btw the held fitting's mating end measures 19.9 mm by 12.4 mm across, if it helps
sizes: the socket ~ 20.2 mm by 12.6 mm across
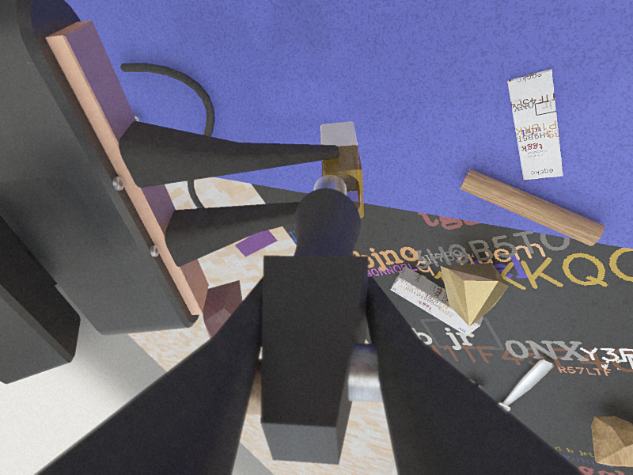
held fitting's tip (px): [330, 196]
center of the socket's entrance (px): [343, 196]
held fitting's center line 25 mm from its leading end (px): [326, 236]
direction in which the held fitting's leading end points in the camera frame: [0.09, -0.62, 0.78]

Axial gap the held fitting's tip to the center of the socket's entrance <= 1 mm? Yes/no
yes
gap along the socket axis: 1.0 mm
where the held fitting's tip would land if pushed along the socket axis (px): [330, 195]
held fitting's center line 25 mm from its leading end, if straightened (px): [333, 239]

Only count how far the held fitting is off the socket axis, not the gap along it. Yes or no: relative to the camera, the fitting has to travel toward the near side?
No

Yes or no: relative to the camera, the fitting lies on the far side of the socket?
No

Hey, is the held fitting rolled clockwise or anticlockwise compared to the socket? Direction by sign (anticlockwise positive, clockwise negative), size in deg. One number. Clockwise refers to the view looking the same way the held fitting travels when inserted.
-2

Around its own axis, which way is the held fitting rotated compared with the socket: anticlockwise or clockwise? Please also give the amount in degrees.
2° clockwise

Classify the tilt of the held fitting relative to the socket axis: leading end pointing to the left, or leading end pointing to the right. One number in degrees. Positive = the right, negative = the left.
5

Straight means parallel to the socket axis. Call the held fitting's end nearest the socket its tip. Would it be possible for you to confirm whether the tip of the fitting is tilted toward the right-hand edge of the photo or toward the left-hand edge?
It is tilted toward the right-hand edge.

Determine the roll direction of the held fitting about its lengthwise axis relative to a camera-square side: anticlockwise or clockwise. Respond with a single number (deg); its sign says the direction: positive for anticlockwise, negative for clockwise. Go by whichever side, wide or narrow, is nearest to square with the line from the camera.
8

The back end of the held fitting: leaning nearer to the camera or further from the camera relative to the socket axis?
nearer

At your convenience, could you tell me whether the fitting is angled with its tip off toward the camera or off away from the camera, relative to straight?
Away

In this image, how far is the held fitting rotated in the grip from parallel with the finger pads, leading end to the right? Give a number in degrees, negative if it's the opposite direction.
4

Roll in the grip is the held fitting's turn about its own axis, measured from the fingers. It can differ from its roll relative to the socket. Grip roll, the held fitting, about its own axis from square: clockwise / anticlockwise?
anticlockwise
